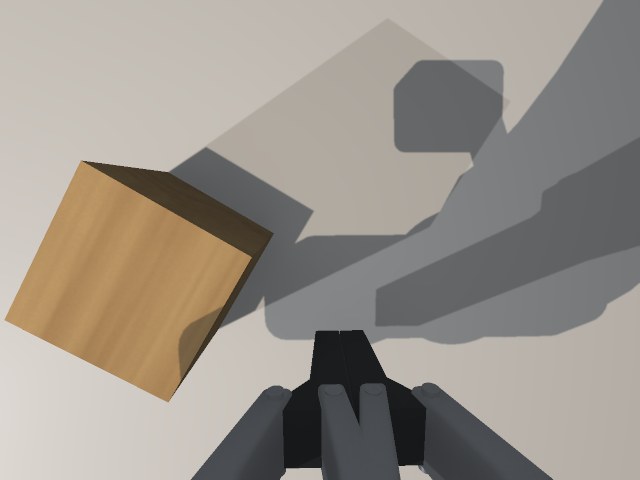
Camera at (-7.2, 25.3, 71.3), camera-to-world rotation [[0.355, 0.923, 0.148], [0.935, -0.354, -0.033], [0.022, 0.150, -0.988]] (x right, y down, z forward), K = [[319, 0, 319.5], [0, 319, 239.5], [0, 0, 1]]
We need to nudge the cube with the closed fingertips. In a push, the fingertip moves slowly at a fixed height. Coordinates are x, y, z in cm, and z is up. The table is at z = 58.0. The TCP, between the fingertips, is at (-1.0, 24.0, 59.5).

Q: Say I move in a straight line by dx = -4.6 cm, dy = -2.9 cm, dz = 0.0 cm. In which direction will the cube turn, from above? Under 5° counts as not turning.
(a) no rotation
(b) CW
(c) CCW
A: c

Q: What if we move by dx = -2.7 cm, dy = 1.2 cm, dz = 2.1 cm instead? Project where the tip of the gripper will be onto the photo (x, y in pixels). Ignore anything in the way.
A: (352, 294)
